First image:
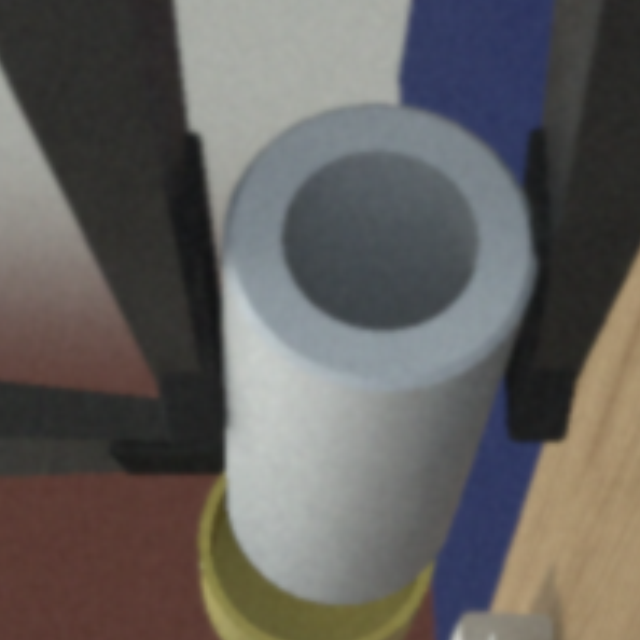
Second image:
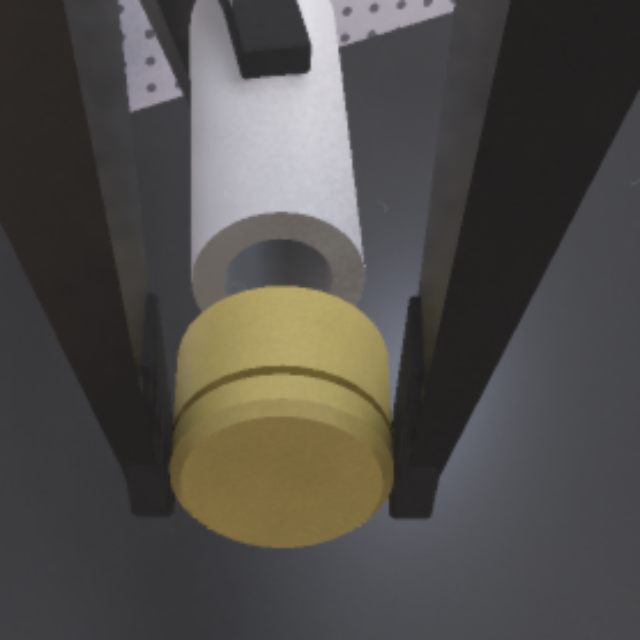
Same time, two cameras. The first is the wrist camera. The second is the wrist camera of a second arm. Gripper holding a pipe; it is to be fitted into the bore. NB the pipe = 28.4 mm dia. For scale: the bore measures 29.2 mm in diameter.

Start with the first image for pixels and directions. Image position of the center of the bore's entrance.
[317, 541]
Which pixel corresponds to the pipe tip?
[340, 495]
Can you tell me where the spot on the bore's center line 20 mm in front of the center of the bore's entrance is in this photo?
[323, 504]
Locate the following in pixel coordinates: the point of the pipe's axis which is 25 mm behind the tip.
[351, 427]
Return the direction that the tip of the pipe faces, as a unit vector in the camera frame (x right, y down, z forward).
[-0.04, 0.33, 0.94]
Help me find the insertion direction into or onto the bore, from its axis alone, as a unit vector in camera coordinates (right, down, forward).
[-0.04, 0.28, 0.96]
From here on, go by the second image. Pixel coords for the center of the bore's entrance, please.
[282, 366]
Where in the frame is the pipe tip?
[278, 281]
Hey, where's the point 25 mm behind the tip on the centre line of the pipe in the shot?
[272, 185]
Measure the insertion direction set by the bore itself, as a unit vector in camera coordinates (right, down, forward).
[-0.01, 0.79, -0.62]
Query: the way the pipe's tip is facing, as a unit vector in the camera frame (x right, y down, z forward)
[0.04, 0.79, -0.62]
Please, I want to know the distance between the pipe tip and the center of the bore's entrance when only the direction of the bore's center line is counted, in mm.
21.6
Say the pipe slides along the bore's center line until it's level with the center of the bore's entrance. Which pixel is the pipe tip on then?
[277, 375]
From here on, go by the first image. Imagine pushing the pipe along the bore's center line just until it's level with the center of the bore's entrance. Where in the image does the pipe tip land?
[333, 536]
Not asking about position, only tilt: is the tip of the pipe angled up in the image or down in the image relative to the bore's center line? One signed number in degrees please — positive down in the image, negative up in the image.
3
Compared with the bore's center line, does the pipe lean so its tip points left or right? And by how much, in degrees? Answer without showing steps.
0 deg
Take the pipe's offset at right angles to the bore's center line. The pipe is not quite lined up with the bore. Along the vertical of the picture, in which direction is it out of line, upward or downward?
Upward
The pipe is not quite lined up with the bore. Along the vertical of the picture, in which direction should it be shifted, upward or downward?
Downward
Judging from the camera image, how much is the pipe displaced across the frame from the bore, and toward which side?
2.1 mm toward the right
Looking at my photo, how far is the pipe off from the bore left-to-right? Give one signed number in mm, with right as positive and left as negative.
+2.1 mm
